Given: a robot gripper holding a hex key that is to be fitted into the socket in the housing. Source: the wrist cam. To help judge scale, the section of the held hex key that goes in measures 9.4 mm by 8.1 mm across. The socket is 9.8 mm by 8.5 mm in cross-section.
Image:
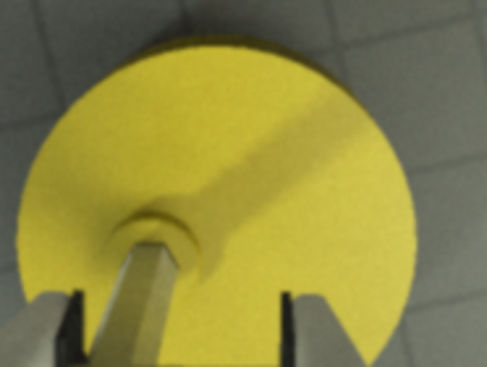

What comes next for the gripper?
It's lined up and straight, so push it straight in.
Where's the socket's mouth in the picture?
(150, 267)
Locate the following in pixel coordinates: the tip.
(149, 268)
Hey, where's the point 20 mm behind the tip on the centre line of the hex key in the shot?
(138, 305)
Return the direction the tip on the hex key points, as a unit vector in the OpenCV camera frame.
[-0.02, -0.16, 0.99]
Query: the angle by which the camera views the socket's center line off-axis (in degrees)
17 degrees
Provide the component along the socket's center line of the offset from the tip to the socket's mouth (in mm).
0.2 mm
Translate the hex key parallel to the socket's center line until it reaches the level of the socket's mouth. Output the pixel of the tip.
(149, 268)
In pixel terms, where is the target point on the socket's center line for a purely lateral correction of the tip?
(150, 268)
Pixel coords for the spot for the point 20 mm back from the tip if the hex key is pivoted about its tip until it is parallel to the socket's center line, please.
(137, 306)
